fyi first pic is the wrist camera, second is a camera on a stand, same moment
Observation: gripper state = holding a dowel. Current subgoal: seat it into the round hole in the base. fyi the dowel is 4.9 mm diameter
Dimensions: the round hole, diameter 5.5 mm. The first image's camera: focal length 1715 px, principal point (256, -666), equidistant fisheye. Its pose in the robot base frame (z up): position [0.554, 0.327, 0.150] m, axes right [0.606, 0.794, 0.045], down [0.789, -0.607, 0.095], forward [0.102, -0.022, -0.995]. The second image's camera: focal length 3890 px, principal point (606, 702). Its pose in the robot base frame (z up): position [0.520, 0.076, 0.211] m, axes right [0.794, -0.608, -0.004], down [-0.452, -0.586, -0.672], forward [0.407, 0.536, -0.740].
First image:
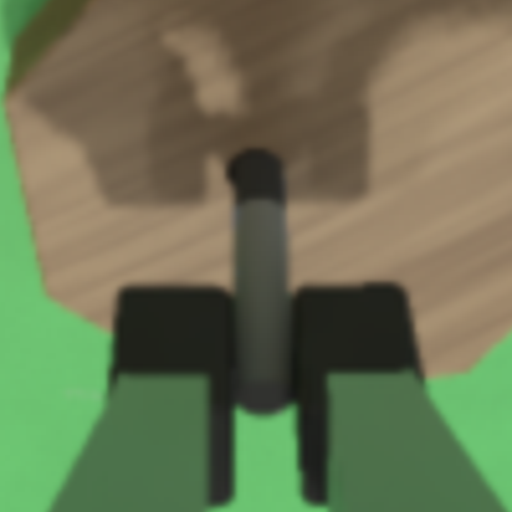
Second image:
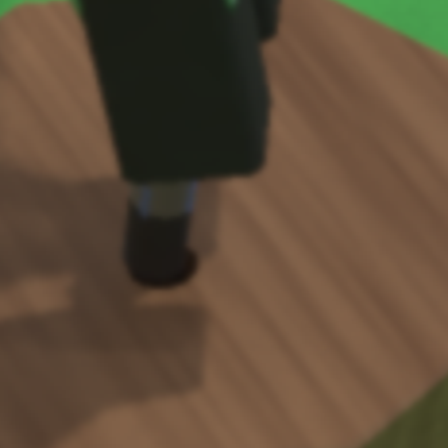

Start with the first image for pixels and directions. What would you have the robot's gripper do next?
Swing the dowel's rear end 2 degrees right and 10 degrees towards the camera, pivoting on its tip. Shift the dowel 0.7 mm away from the camera. Then slide it straight in.
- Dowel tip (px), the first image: (258, 169)
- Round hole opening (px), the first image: (255, 172)
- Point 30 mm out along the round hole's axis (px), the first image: (272, 372)
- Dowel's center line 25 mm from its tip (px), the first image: (263, 371)
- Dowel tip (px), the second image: (153, 257)
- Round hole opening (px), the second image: (163, 265)
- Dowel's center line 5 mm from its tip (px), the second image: (159, 209)
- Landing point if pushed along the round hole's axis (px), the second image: (154, 263)
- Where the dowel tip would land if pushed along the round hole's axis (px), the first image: (258, 166)
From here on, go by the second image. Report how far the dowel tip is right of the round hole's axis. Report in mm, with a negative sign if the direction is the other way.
-0.7
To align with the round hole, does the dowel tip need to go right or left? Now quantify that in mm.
Right, 0.7 mm
